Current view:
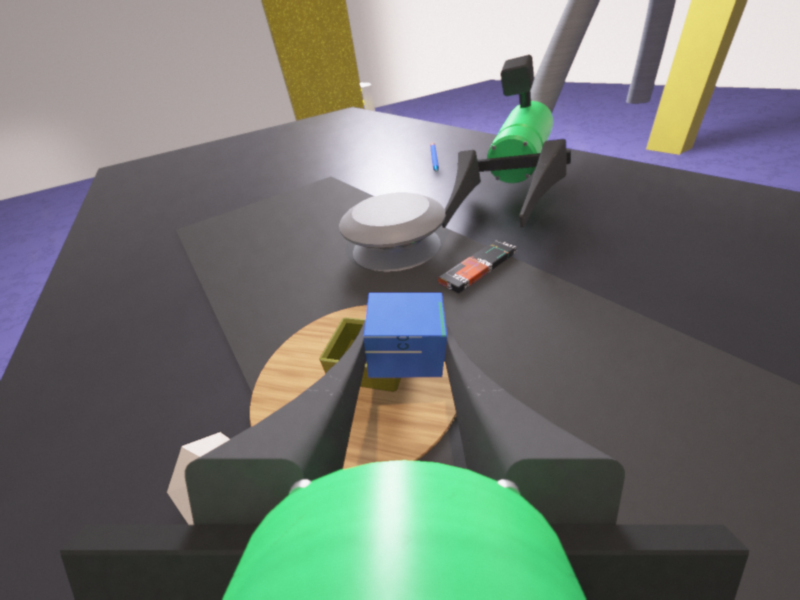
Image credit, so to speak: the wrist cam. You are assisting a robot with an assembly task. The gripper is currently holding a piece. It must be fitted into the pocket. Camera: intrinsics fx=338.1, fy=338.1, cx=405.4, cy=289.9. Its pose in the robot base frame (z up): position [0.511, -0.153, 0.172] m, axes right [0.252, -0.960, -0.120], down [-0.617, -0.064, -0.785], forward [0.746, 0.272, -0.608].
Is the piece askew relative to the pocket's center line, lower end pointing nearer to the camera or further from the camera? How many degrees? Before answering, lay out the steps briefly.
Lower end at x=405, y=354
30 mm back along its center line: x=405, y=315
If it were straight, that would be at x=398, y=313
The difference has a component of 2.9 px nearer to the camera
At about 1.37 px/mm, that's 2.9 / 1.37 = 2.1 mm
Its top leans asin(2.1 / 30) = 4° that way, so its lower end points further from the camera
=> 4 degrees further
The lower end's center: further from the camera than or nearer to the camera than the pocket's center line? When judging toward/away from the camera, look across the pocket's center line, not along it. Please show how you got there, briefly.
Lower end at x=405, y=354, pocket at x=364, y=340
Gap along the axis ≈ 9.5 mm
Pushed straight in, it lands at x=407, y=366
Its miss has a component of 35.1 px nearer to the camera
Scale that way ≈ 1.26 px/mm
Offset = 35.1 / 1.26 = 27.9 mm
=> Nearer
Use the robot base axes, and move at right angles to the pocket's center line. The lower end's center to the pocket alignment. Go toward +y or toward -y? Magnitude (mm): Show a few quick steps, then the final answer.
Move to the right ≈ -20.9 mm, along [0.46, -0.89, 0.00]
Move further from the camera ≈ 27.9 mm, along [0.89, 0.46, 0.00]
y: -20.9 × -0.89 + 27.9 × 0.46 = 31.4 mm
=> 31.4 mm +y
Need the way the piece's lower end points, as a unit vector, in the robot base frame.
[0.01, 0.13, -0.99]
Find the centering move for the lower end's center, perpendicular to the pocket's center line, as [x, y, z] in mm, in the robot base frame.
[15.2, 31.4, 0.0]
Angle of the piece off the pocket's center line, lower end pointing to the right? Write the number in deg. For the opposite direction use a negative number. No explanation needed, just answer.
-6
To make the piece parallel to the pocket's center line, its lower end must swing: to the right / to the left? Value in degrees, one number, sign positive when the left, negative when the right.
-6
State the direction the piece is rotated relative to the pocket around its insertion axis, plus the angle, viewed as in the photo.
counterclockwise, 15°
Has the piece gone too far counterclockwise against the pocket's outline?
Yes
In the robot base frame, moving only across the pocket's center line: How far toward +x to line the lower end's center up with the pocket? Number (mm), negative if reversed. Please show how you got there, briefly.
Move to the right ≈ -20.9 mm, along [0.46, -0.89, 0.00]
Move further from the camera ≈ 27.9 mm, along [0.89, 0.46, 0.00]
x: -20.9 × 0.46 + 27.9 × 0.89 = 15.2 mm
=> 15.2
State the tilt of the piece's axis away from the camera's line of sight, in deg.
39
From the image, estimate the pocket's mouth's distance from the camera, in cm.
21.3 cm
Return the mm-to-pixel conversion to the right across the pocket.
1.6
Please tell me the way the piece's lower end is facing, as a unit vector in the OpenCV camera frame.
[0.00, 0.76, 0.65]
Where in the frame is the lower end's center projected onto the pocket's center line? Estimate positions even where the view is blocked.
x=361, y=329
